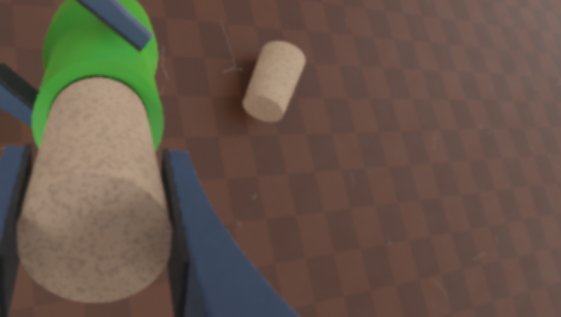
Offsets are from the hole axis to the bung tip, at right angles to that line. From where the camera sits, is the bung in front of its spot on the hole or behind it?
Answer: in front
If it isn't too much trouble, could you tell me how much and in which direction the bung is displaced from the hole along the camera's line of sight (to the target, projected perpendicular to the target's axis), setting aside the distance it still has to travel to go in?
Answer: 2.2 mm toward the camera
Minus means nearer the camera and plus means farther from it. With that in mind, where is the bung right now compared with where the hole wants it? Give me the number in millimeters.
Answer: -2.2 mm
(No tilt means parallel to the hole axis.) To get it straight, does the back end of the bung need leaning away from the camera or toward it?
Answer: Toward the camera
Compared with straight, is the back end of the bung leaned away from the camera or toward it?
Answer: Away from the camera
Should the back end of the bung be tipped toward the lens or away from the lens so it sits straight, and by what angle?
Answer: Toward the lens, 6°
